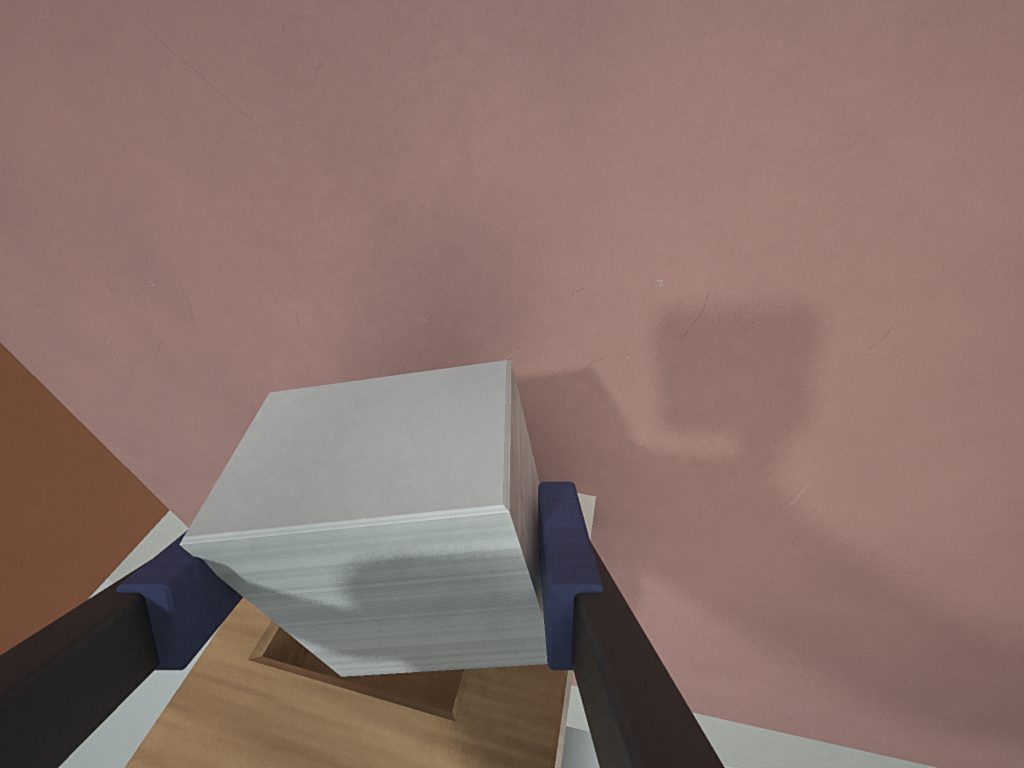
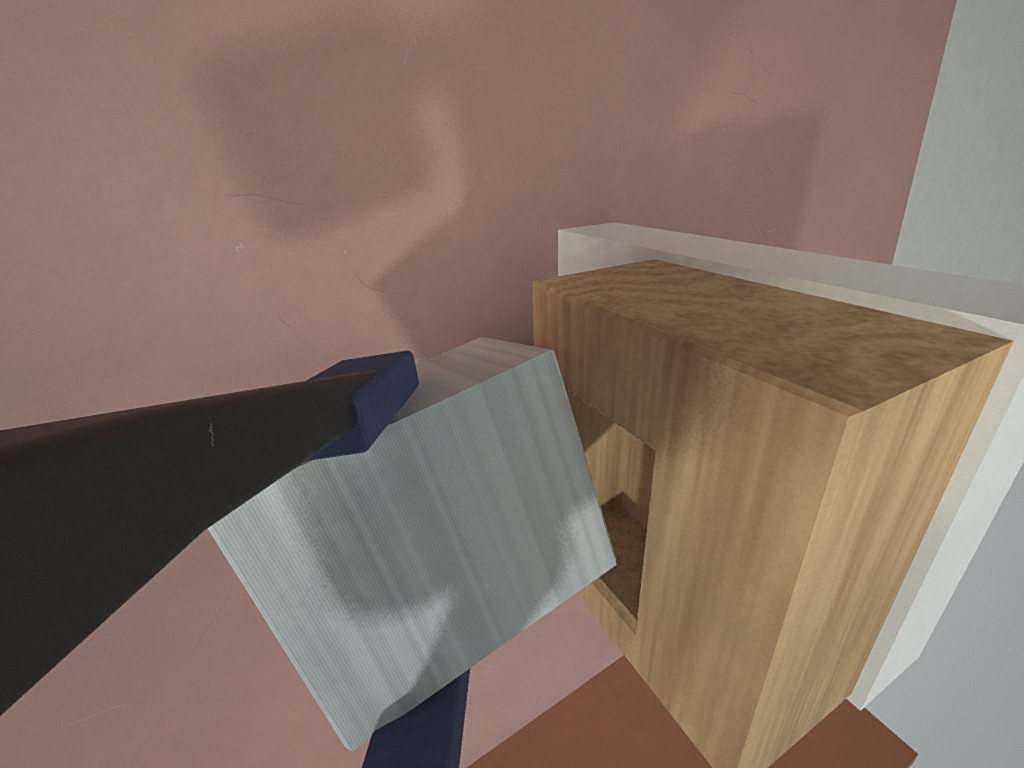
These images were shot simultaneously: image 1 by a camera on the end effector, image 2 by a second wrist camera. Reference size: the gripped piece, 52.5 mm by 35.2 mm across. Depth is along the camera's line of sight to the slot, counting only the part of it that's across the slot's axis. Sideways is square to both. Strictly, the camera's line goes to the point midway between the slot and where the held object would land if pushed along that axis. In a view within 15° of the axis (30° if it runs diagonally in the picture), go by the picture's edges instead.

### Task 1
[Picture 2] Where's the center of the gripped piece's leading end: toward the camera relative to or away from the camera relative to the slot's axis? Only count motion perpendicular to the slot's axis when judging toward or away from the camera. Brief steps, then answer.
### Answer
Picture 2: leading end at (547,441), slot at (591,502)
Picture 1: leading end at (455,596), slot at (382,609)
Let g be the gap along the axis, d the offset away from picture 2's camera, and s the offset downward in picture 2
s ≈ -18.1 mm
In picture 2 it looks 3.8 mm out along the axis: 0.88 g + 0.47 d + 0.04 s = 3.8
In picture 1 it looks -6.7 mm out along the axis: 0.45 g + 0.89 d + 0.06 s = -6.7
Solving: g = 11.7 mm, d = -12.2 mm
Answer: Toward

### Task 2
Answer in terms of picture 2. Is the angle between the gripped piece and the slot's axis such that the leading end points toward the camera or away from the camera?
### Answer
Toward

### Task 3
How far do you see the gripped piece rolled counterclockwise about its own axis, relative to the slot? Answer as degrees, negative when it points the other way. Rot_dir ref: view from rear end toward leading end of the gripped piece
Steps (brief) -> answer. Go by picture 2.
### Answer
Across its leading end, its midline runs from (515,344) to (574,526)
Matched to the slot, that would run from (529,349) to (561,514)
So it's rolled about 13° counterclockwise
Answer: 13

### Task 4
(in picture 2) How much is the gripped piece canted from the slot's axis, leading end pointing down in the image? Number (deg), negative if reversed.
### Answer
-8
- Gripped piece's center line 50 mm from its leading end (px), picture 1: (389,482)
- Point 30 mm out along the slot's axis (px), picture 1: (359,556)
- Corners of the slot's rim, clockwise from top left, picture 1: (330,533), (491,570), (450,709), (259,653)
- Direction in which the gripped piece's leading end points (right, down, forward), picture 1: [0.17, 0.74, 0.64]
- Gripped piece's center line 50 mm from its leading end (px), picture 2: (346,551)
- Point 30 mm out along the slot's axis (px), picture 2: (489,546)
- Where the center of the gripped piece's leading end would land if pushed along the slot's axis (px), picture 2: (585,428)
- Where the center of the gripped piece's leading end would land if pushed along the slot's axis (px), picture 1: (458,614)

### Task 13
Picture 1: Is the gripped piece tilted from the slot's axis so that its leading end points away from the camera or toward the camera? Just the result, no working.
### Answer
Toward

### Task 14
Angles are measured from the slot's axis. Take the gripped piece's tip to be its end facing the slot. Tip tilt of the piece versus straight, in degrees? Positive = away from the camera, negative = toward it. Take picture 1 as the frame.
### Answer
-5°
